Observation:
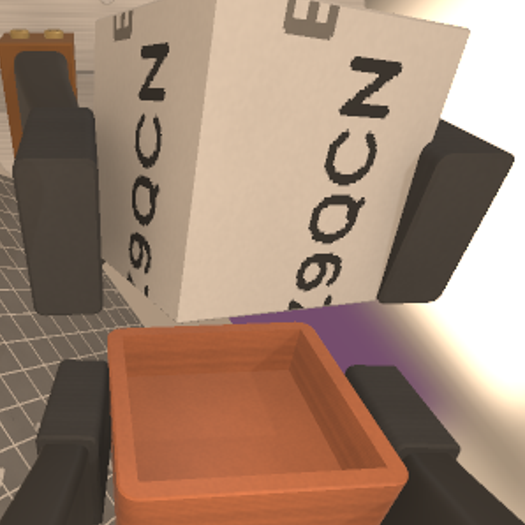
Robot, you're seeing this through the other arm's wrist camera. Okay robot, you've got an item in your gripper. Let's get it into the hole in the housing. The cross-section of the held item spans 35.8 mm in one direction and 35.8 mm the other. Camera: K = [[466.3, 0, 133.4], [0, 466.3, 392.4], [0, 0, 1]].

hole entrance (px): (234, 391)
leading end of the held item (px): (220, 273)
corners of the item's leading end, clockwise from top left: (91, 250), (246, 243), (374, 301), (176, 324)
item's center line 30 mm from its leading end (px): (254, 66)
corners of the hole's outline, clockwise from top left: (122, 335), (300, 328), (387, 467), (138, 482)
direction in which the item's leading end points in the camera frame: [-0.07, 0.85, 0.53]
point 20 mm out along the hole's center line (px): (253, 295)
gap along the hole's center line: 18.3 mm
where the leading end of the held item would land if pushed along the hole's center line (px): (208, 357)
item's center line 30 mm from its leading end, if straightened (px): (249, 67)

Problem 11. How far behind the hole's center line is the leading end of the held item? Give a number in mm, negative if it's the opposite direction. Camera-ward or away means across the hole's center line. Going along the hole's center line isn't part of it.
9.3

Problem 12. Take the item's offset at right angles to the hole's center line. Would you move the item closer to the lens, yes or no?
Yes

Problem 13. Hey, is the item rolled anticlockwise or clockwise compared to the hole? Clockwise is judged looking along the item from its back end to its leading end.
anticlockwise

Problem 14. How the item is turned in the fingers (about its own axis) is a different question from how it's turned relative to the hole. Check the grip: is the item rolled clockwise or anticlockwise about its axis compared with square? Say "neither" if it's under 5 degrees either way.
anticlockwise

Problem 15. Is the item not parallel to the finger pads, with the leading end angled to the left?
yes

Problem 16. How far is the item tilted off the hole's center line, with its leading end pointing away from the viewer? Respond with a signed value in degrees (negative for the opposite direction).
-10

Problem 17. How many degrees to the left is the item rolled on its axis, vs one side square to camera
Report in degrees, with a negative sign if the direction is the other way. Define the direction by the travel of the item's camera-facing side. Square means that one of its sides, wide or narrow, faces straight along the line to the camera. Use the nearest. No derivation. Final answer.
-35

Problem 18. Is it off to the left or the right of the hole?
left
